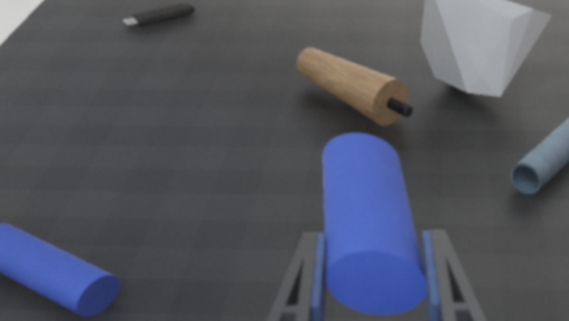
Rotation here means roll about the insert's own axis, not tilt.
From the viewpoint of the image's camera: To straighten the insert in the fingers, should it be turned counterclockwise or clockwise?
Counterclockwise

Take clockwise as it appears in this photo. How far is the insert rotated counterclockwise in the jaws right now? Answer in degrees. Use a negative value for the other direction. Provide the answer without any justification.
-16
